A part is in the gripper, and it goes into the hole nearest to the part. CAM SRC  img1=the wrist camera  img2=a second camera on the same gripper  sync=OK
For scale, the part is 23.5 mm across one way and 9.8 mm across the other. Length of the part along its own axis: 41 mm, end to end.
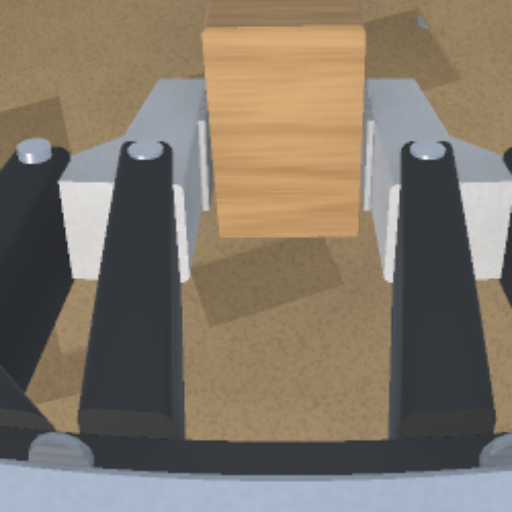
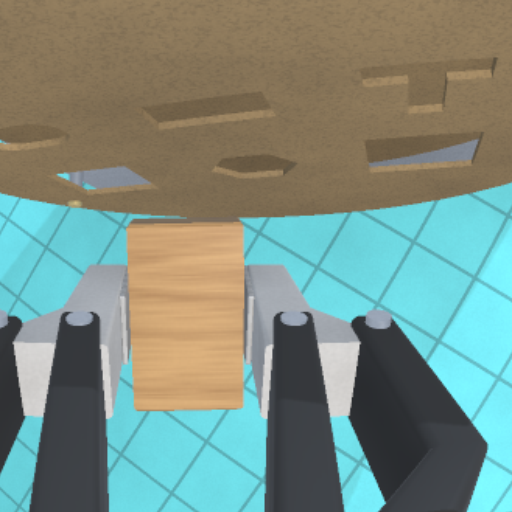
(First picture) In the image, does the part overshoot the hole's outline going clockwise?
Yes.

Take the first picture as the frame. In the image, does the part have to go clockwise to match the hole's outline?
No.

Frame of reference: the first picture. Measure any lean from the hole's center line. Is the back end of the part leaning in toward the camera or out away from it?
away

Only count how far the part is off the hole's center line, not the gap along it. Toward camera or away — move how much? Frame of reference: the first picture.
0.7 mm away from the camera.

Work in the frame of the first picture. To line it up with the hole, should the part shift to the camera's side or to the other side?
the other side

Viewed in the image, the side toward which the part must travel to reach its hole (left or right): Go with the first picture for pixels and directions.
Left

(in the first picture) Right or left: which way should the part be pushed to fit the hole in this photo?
It should be pushed to the left.

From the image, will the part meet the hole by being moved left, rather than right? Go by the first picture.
Yes
